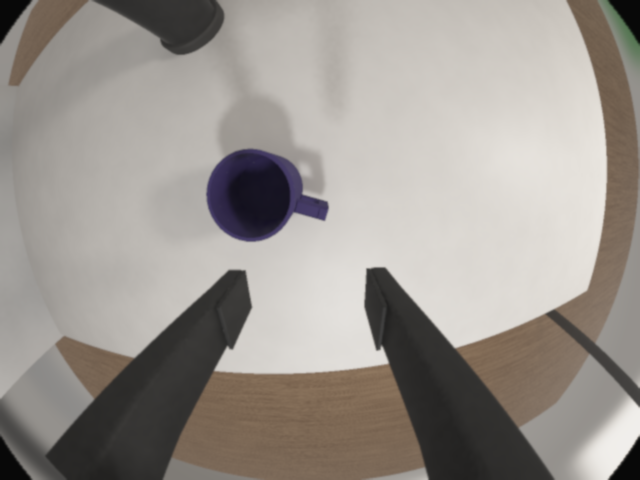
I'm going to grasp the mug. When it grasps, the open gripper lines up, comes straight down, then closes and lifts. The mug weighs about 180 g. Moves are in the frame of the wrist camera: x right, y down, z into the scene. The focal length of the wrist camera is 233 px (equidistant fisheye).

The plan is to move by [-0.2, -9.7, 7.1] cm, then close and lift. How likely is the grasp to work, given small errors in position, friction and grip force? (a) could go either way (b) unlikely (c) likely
b

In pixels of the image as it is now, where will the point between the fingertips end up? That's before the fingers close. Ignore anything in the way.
[308, 157]

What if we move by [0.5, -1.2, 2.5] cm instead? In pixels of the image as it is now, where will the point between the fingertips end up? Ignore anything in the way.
[315, 261]

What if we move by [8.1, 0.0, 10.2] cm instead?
[393, 266]

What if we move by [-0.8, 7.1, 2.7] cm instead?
[298, 375]

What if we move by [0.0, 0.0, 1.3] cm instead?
[307, 284]

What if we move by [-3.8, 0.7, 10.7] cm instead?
[274, 273]

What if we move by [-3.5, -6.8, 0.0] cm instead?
[244, 165]

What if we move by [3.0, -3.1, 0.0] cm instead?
[364, 230]

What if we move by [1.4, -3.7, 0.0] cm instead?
[332, 219]
